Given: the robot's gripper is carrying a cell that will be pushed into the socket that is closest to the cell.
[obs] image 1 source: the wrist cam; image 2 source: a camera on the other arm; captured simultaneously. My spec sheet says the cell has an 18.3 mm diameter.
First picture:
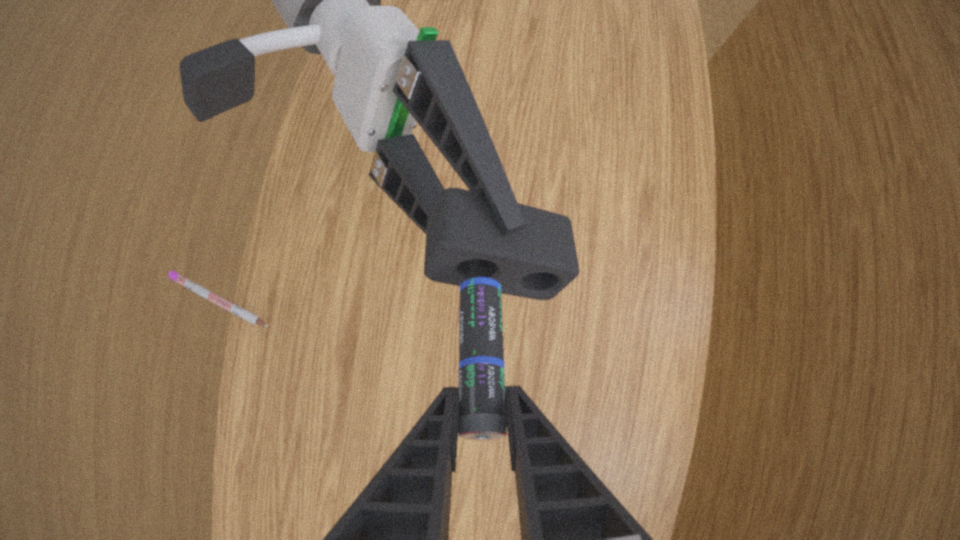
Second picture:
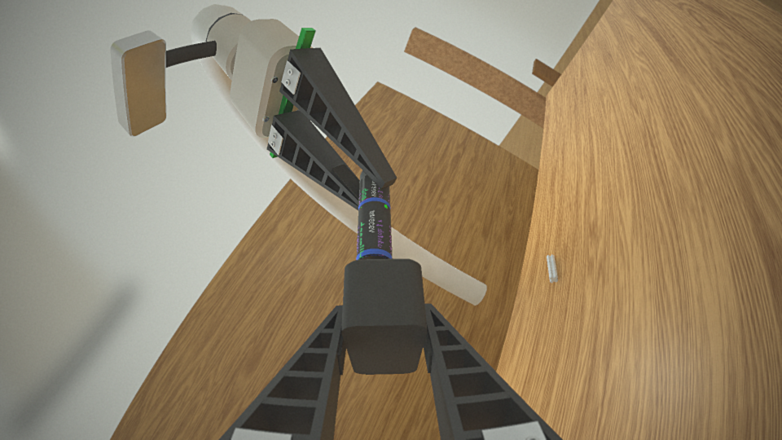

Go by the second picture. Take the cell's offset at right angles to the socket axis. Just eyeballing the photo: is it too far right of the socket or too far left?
It's too far left.
